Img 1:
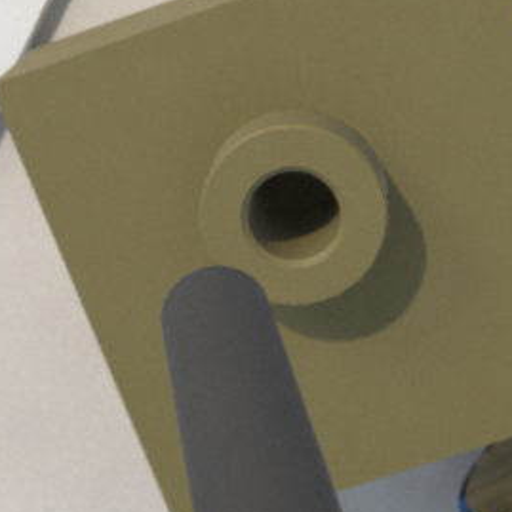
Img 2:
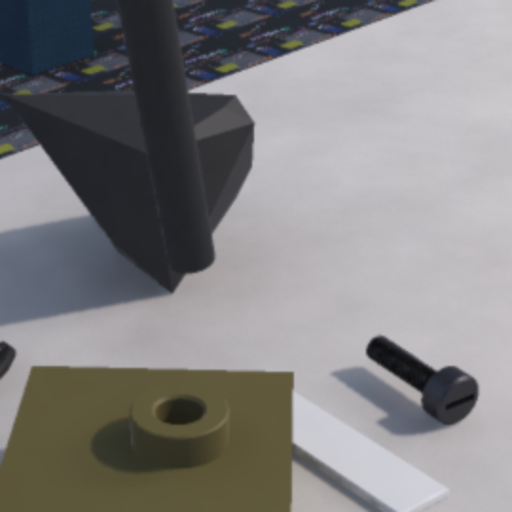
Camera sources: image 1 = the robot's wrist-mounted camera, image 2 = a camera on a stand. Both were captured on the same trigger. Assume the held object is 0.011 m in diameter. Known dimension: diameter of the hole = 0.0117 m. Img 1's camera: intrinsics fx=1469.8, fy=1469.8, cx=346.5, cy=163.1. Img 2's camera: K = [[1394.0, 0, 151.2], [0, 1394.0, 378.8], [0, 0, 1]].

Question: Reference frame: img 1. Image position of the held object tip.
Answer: (215, 316)
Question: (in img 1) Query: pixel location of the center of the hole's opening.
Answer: (293, 217)
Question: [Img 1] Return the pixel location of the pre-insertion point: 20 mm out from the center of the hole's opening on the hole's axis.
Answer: (285, 270)
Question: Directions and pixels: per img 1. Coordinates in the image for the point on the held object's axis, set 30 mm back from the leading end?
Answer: (254, 466)
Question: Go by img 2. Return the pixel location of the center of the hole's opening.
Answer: (179, 409)
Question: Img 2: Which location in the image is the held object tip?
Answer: (191, 258)
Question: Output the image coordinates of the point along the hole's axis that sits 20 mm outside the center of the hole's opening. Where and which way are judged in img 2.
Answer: (177, 337)
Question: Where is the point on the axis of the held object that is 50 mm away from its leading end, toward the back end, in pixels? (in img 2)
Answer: (156, 63)
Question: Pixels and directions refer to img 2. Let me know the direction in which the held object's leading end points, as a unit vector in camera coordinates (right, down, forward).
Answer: [0.16, 0.74, 0.65]
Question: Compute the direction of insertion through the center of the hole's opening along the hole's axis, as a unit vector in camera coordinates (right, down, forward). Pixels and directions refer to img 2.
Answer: [0.03, 0.84, 0.53]
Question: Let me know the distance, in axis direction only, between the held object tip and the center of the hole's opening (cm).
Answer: 3.75 cm
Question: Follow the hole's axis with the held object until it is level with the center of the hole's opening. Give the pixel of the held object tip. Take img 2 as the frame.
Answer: (193, 397)
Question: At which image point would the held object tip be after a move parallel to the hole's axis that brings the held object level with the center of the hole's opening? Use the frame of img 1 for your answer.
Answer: (244, 208)
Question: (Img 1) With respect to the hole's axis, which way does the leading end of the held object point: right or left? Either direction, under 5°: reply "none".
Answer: Left
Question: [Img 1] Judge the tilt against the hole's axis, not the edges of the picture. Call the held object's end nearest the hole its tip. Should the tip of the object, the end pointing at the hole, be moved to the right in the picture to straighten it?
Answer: Yes
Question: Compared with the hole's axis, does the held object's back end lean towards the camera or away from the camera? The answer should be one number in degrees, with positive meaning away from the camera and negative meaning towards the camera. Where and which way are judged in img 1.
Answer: +1
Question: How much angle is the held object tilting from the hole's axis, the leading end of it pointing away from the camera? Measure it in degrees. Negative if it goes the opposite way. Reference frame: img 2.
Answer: +9
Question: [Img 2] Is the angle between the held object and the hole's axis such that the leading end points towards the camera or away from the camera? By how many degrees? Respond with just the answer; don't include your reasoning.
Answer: Away, 9°
